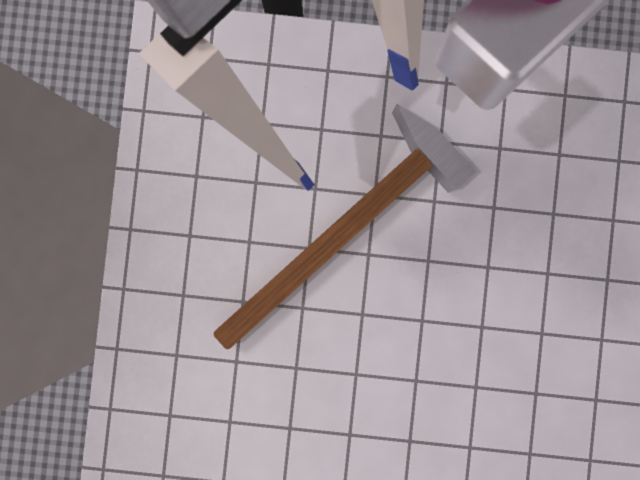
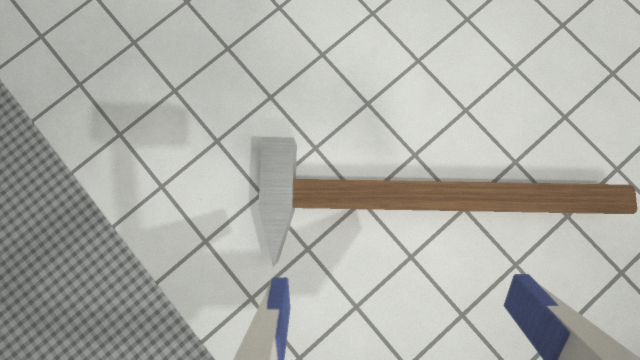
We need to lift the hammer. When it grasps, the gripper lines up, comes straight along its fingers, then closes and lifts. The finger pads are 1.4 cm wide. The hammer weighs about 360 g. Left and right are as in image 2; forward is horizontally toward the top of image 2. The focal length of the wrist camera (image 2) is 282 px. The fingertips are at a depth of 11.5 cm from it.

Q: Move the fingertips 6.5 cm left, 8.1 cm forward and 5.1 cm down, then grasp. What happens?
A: The fingers miss it, and close on air.
